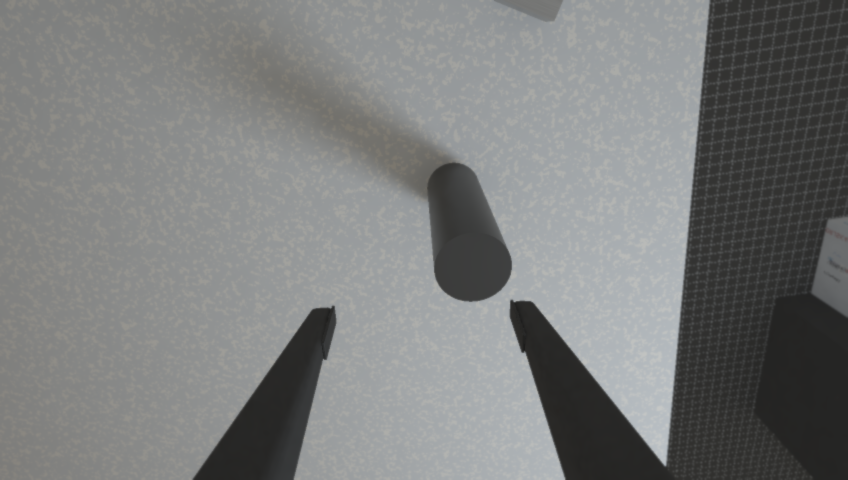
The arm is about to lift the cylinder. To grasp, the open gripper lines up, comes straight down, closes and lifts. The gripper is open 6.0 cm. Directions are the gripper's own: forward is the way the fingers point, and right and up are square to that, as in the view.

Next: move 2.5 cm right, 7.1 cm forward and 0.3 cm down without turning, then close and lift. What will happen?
It's held firmly, and lifts cleanly.
